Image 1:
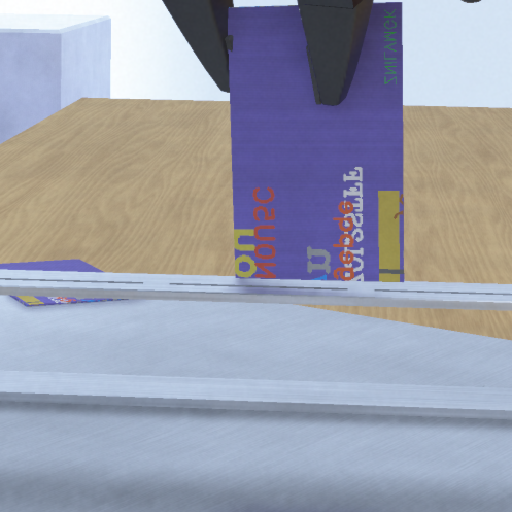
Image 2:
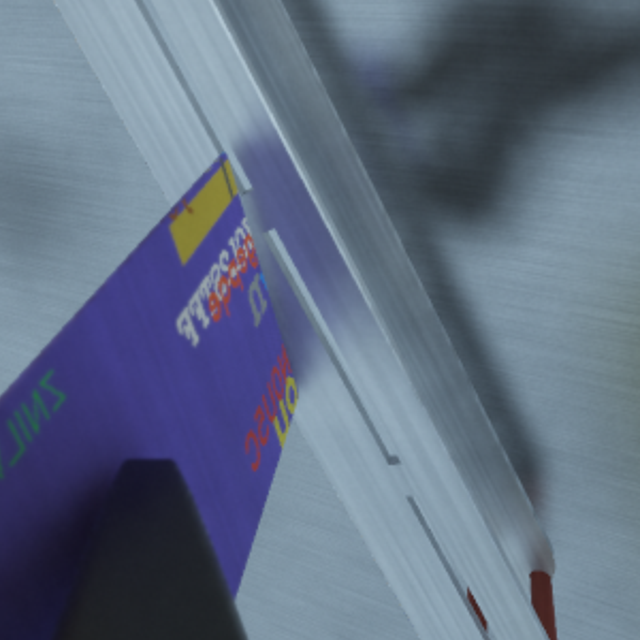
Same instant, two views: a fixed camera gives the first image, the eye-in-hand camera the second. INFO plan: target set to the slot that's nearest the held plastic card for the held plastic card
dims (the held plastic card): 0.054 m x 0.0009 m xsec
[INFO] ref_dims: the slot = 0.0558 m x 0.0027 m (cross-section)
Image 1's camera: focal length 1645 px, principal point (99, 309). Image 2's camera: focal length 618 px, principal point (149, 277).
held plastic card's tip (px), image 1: (318, 280)
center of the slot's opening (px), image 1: (258, 286)
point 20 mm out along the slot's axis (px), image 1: (260, 223)
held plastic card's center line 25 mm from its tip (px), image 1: (316, 202)
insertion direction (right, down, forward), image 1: [-0.01, 0.98, 0.22]
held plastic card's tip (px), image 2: (263, 284)
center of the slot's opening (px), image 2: (334, 353)
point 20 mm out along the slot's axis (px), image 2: (311, 416)
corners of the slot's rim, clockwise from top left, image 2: (261, 233), (274, 228), (401, 463), (388, 465)
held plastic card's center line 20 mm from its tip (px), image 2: (234, 342)
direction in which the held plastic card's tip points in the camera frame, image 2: [0.39, -0.48, 0.78]
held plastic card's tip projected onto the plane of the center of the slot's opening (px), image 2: (266, 280)
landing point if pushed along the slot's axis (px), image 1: (318, 285)
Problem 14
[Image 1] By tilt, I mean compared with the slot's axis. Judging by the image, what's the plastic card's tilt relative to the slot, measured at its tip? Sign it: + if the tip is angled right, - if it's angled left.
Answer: 3°
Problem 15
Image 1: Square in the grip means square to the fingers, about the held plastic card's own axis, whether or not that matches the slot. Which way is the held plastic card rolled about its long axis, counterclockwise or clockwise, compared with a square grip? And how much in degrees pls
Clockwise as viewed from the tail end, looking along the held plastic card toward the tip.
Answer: counterclockwise, 19 deg
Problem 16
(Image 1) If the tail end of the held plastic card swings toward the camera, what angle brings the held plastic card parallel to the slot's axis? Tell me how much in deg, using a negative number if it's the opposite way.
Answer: -1
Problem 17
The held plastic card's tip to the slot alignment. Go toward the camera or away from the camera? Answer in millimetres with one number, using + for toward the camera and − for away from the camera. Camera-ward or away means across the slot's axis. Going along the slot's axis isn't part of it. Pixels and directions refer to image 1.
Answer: 5.8
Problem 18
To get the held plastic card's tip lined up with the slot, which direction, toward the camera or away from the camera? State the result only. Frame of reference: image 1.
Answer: toward
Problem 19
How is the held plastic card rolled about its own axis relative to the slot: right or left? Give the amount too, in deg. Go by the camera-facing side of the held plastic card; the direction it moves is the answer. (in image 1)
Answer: left, 14 deg
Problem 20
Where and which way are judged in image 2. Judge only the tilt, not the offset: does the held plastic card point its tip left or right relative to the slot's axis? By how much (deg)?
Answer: left, 3 deg
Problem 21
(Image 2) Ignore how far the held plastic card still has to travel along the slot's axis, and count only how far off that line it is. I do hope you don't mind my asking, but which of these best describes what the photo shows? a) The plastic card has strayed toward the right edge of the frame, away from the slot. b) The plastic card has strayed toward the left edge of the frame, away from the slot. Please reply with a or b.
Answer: b
